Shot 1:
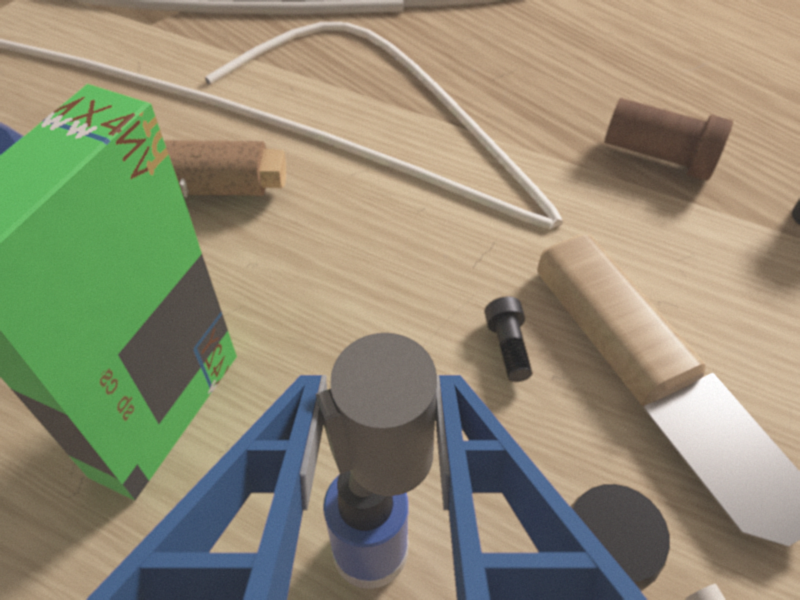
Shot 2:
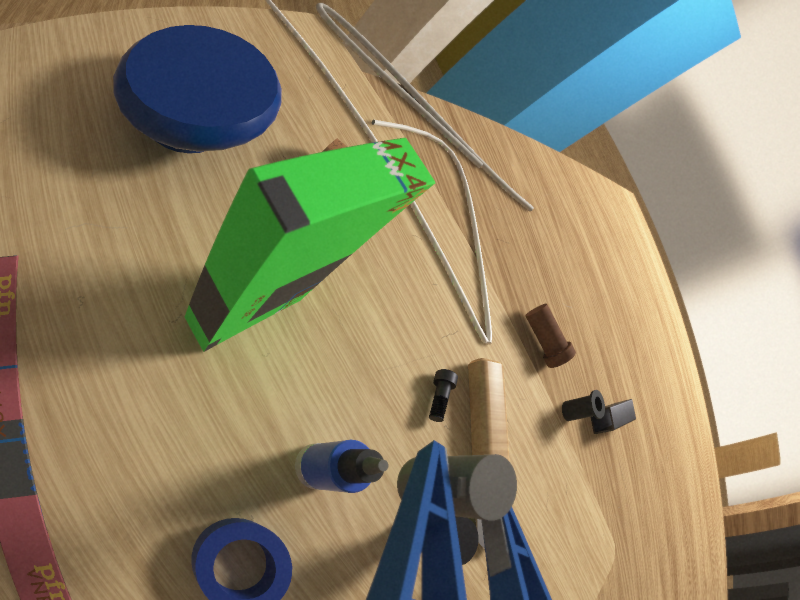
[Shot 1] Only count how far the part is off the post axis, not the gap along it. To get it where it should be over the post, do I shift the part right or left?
left
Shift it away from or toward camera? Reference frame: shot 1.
Away
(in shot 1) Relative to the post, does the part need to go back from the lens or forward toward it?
Back from the lens, 3.9 mm.
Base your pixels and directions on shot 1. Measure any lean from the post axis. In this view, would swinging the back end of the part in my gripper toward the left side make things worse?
Yes
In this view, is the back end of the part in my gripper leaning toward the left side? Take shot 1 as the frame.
Yes
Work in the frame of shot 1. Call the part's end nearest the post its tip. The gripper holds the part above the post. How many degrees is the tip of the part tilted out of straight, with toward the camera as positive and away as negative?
-3°
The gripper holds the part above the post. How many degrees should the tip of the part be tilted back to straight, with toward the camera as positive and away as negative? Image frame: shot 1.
+3°
